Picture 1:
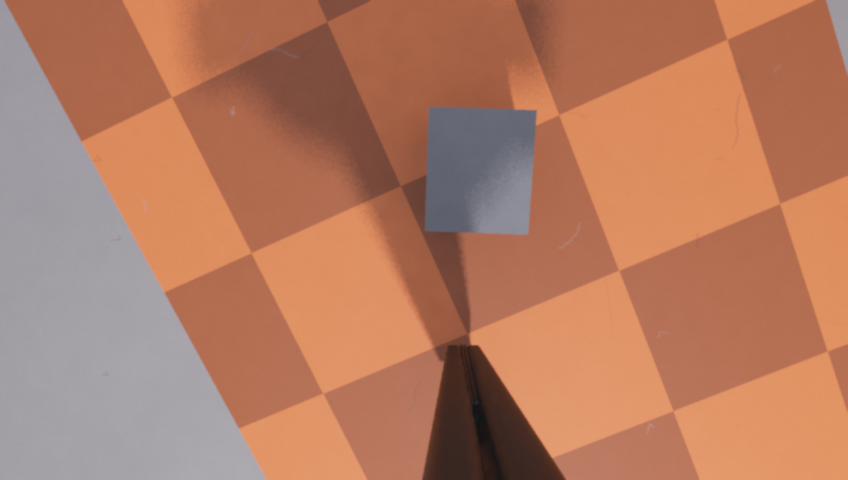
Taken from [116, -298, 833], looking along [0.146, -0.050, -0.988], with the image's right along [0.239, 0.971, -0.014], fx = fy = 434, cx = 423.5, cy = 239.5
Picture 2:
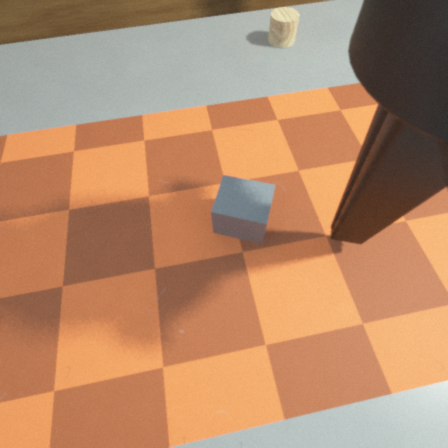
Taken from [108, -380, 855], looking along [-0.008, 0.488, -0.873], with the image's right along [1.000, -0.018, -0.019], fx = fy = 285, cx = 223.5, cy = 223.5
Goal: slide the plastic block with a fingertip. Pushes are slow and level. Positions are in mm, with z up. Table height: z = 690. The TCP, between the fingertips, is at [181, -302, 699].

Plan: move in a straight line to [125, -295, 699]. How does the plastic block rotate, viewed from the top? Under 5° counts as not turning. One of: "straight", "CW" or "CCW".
CW

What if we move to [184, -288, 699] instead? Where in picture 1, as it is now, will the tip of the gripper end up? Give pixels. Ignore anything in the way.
[507, 369]
